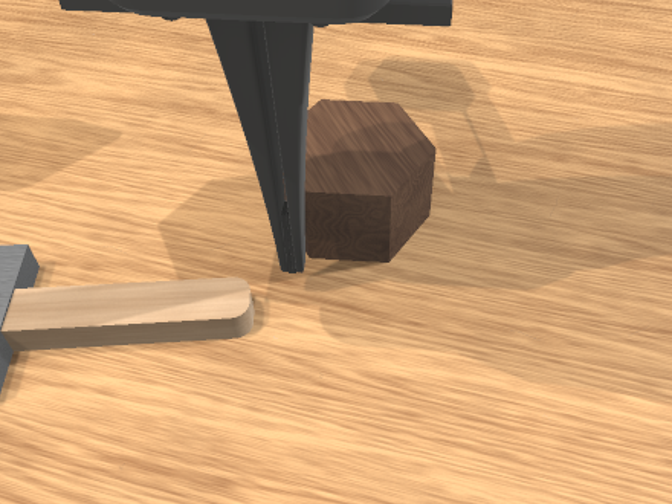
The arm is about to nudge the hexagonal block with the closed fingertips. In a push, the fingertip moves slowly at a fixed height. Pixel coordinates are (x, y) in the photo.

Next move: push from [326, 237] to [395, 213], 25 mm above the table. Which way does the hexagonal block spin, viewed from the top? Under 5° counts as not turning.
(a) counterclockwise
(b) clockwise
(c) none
a
